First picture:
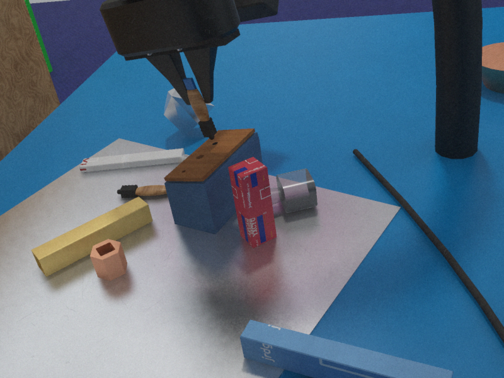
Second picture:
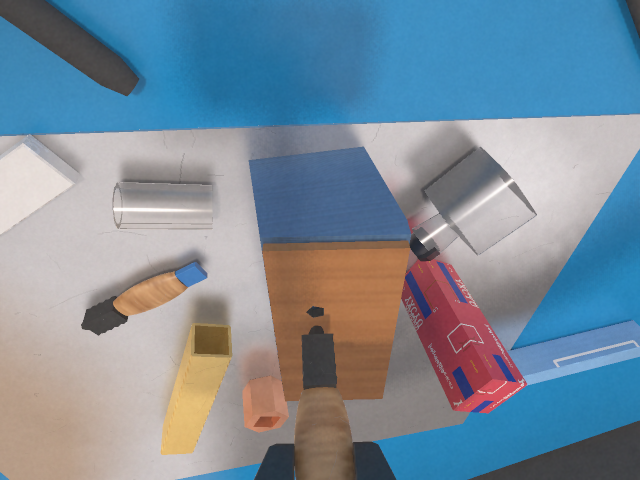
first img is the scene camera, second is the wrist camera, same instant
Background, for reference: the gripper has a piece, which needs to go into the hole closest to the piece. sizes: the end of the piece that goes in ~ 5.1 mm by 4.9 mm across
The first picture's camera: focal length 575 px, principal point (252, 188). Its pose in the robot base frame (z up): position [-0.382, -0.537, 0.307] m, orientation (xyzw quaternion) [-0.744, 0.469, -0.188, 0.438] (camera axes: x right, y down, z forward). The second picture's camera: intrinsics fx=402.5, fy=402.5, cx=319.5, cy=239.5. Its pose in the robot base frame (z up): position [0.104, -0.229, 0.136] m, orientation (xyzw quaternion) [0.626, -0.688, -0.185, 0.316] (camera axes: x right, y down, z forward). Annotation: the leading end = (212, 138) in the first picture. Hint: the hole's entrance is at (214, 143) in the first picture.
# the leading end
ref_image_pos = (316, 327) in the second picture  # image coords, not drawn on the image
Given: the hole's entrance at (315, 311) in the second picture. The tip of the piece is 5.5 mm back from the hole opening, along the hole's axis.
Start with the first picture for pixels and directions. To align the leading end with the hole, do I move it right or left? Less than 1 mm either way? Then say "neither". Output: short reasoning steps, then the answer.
Leading end at (212, 138), hole at (214, 143)
Gap along the axis ≈ 5.5 mm
Pushed straight in, it lands at (214, 144)
Its miss has a component of 0.8 px left
Scale that way ≈ 1.07 px/mm
Offset = 0.8 / 1.07 = 0.7 mm
Answer: neither
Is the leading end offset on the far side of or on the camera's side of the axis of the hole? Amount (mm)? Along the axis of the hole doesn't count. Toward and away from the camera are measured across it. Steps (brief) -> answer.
The first picture: leading end at (212, 138), hole at (214, 143)
The second picture: leading end at (316, 327), hole at (315, 311)
Let g be the gap along the axis, d the offset away from the first picture's camera, and s the offset to the right in the first picture
s ≈ -0.7 mm
In the first picture it looks 4.8 mm out along the axis: 0.93 g + 0.36 d = 4.8
In the second picture it looks 5.1 mm out along the axis: 0.79 g - 0.45 d - 0.42 s = 5.1
Solving: g = 5.5 mm, d = -1.0 mm
Answer: camera's side, 1.0 mm
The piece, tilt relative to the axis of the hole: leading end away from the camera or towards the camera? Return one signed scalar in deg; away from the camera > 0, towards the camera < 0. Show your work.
If it were straight, the piece would be seen about 69° from end-on
It's seen about 64° from end-on
Its tail end leans 69 - 64 = 5° towards the camera, so its leading end points away from the camera
Answer: 5
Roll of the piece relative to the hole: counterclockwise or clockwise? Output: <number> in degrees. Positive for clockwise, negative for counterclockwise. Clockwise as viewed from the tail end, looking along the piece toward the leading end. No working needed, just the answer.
1
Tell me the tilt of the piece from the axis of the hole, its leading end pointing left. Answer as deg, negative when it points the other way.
-2
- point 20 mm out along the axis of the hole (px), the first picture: (208, 124)
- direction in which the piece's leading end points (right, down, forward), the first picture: [0.31, 0.79, 0.54]
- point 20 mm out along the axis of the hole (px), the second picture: (316, 365)
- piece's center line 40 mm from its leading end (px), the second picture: (324, 463)
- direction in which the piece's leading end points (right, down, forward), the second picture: [-0.06, -0.74, 0.67]
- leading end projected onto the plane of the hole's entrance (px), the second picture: (316, 314)
